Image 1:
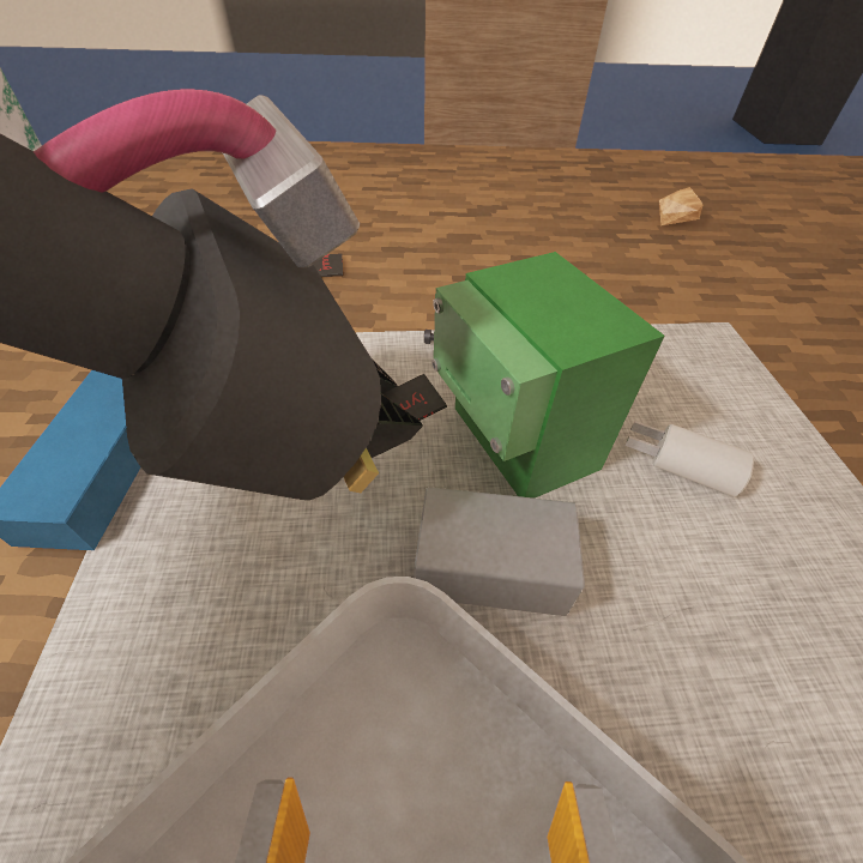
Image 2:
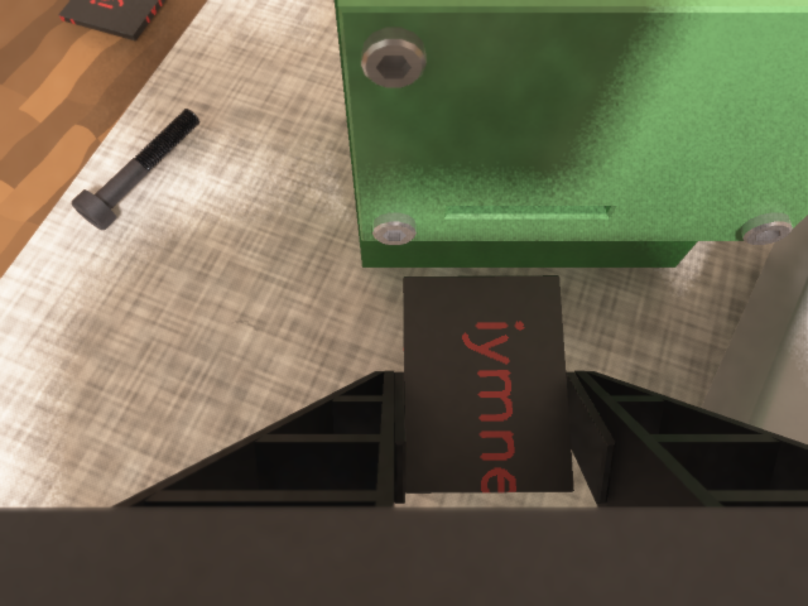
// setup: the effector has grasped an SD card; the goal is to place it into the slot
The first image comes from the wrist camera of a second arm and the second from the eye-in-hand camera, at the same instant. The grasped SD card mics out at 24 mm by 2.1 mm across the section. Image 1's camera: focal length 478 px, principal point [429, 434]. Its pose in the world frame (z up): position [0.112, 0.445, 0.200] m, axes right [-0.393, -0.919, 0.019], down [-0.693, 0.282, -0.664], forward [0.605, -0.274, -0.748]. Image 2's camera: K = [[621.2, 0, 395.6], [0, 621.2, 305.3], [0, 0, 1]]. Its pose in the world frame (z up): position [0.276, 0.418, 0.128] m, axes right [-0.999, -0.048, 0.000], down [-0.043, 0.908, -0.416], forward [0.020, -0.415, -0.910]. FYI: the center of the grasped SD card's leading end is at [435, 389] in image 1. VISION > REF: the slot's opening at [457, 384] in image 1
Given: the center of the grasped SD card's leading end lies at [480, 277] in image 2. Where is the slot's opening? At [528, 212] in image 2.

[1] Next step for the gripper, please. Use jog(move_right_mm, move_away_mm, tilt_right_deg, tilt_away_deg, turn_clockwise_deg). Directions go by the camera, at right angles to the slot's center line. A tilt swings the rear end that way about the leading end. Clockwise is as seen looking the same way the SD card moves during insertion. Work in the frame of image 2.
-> jog(8.1, -4.7, 2, -12, 0)
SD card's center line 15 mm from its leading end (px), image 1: [407, 403]
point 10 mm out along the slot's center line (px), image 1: [438, 390]
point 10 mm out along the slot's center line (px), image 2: [535, 271]
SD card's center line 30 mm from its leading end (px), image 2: [488, 477]
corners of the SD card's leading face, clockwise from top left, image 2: [403, 276], [559, 275], [555, 278], [402, 279]
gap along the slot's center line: 7.8 mm
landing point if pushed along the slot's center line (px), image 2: [477, 234]
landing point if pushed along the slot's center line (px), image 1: [449, 385]

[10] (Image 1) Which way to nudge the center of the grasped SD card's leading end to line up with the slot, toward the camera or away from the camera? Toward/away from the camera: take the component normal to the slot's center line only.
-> toward

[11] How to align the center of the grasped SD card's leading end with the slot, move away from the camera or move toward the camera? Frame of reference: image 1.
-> toward
